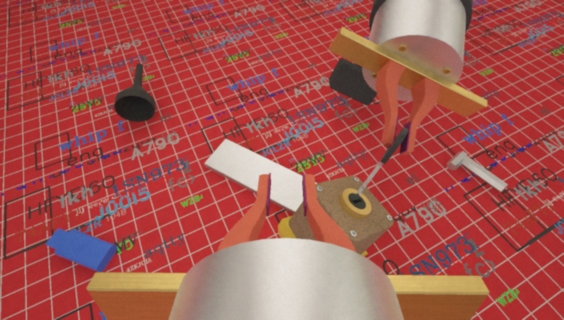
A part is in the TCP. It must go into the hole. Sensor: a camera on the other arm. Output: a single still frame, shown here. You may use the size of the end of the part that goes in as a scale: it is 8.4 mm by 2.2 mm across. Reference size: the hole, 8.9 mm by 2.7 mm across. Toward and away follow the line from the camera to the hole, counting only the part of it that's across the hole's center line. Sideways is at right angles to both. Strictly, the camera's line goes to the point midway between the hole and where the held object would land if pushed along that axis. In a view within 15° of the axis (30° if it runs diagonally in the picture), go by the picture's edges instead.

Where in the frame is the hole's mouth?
(357, 201)

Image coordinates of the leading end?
(357, 194)

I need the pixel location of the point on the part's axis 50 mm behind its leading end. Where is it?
(398, 139)

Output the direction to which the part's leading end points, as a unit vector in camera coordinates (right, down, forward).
[-0.36, 0.73, 0.58]

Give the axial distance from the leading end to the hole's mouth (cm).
0.39 cm

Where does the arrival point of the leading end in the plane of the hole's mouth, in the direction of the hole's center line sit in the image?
(354, 197)

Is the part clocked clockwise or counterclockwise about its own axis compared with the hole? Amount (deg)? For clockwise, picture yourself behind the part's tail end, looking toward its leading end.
Hard to tell from this view: probably between 2° clockwise and 32° counterclockwise. A closer look or another angle would help.

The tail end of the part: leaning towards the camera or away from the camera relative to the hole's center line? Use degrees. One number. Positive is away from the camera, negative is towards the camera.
0

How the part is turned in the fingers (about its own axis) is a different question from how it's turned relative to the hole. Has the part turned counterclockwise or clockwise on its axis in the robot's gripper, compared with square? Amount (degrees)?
Can't tell exactly from this view: probably between 32° clockwise and 3° counterclockwise. I'd look again from closer, or from another side.

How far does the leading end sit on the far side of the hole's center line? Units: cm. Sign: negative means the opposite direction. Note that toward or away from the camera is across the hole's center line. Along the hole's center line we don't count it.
0.14

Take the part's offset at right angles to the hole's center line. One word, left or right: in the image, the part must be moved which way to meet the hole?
right

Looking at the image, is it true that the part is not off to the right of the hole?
Yes

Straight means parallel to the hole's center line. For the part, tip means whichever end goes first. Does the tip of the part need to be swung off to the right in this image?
No.

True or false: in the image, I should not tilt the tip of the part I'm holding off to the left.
False

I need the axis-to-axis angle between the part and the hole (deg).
3°
